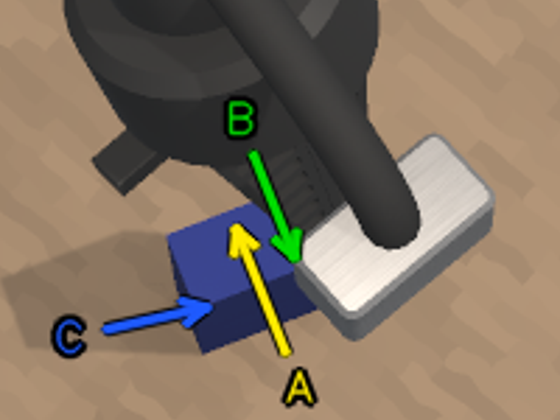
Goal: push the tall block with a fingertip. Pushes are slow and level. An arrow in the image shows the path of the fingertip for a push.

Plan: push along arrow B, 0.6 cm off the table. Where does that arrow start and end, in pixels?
From [253, 154] to [294, 257]

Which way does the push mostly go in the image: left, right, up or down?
down

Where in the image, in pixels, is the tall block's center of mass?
[247, 274]

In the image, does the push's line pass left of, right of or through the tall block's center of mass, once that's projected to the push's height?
Right of it

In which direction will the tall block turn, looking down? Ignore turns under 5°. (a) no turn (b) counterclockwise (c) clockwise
c
